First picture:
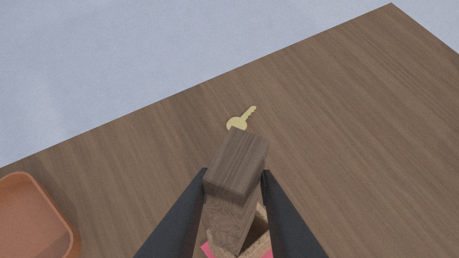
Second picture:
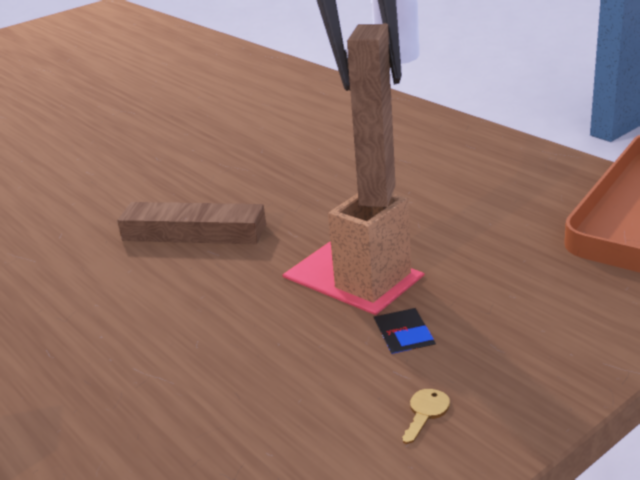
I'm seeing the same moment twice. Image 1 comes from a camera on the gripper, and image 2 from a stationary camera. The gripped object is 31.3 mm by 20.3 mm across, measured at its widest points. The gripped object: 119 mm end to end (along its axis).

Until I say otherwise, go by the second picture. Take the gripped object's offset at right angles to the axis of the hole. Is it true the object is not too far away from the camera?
No

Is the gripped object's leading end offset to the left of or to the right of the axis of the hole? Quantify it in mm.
right, 7 mm

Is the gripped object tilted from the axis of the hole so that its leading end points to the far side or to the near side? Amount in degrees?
0.0°

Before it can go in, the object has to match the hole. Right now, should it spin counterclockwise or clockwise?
clockwise

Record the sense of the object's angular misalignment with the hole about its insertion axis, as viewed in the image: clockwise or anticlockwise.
anticlockwise

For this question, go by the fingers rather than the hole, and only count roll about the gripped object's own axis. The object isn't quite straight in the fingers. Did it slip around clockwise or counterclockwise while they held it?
It slipped around clockwise, 22.6 degrees.

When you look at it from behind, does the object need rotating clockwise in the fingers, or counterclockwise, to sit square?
counterclockwise
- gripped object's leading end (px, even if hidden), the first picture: (234, 230)
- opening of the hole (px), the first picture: (243, 229)
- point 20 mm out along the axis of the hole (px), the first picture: (244, 221)
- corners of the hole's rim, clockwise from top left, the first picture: (215, 231), (250, 203), (271, 226), (236, 257)
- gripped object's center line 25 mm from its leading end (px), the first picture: (234, 220)
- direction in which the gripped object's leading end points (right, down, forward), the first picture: [0.00, 0.54, 0.84]
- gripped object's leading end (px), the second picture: (377, 196)
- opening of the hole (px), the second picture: (368, 205)
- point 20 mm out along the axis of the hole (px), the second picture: (366, 179)
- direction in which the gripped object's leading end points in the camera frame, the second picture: [0.09, 0.85, 0.51]
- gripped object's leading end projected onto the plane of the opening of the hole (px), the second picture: (377, 201)
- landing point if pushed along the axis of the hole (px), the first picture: (234, 232)
